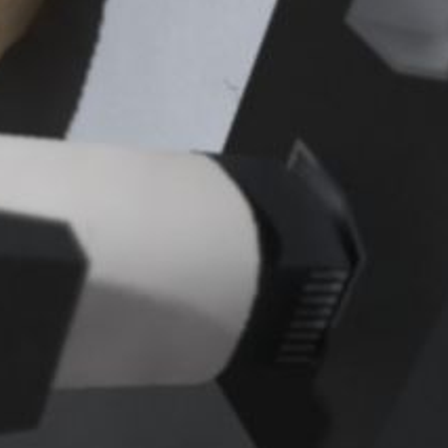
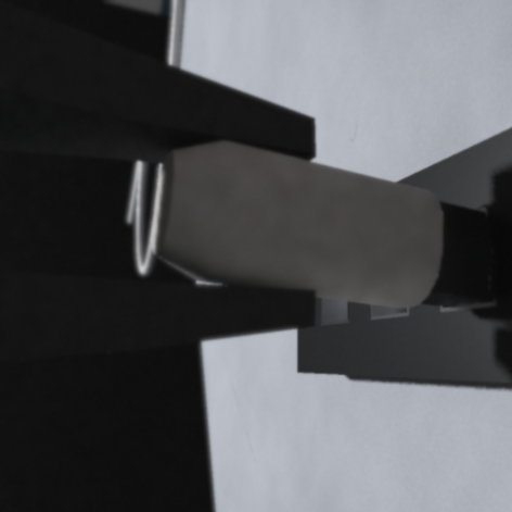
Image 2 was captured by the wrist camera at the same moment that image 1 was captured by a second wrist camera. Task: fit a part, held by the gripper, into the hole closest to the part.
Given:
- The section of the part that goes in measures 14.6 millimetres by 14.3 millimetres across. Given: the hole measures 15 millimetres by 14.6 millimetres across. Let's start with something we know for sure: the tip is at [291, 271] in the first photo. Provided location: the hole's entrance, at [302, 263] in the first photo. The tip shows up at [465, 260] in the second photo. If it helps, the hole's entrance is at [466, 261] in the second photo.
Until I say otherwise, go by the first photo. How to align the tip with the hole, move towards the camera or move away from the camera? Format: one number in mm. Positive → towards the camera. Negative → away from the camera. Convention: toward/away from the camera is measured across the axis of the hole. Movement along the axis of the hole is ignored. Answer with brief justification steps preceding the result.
The first photo: tip at [291, 271], hole at [302, 263]
The second photo: tip at [465, 260], hole at [466, 261]
Let g be the gap along the axis, d the offset away from the first photo's camera, and s the offset downward in the first photo
s ≈ 0.8 mm
In the first photo it looks 0.9 mm out along the axis: 0.84 g + 0.54 d = 0.9
In the second photo it looks 0.1 mm out along the axis: 0.83 g - 0.37 d - 0.43 s = 0.1
Solving: g = 0.8 mm, d = 0.5 mm
So: 0.5
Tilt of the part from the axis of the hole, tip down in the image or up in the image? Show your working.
Tip at [291, 271]
10 mm back along its center line: [196, 268]
If it were straight, that would be at [192, 262]
The difference has a component of 5.6 px down in the image
At about 11.81 px/mm, that's 5.6 / 11.81 = 0.5 mm
Its tail end leans asin(0.5 / 10) = 3° that way, so its tip points up in the image
So: up
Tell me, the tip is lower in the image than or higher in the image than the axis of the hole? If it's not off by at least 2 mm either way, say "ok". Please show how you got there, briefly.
Tip at [291, 271], hole at [302, 263]
Gap along the axis ≈ 0.8 mm
Pushed straight in, it lands at [298, 271]
Its miss has a component of 9.1 px down in the image
Scale that way ≈ 11.24 px/mm
Offset = 9.1 / 11.24 = 0.8 mm
So: ok
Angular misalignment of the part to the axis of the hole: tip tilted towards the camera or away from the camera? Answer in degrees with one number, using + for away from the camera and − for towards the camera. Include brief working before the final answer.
If it were straight, the part would be seen about 58° from end-on
It's seen about 54° from end-on
Its tail end leans 58 - 54 = 4° towards the camera, so its tip points away from the camera
So: 4
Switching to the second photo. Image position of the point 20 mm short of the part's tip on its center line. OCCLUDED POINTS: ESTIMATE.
[355, 239]
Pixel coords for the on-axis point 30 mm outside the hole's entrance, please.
[293, 247]
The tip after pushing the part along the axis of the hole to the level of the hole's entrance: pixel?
[469, 260]
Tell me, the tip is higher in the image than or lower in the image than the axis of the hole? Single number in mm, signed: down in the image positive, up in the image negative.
-0.1
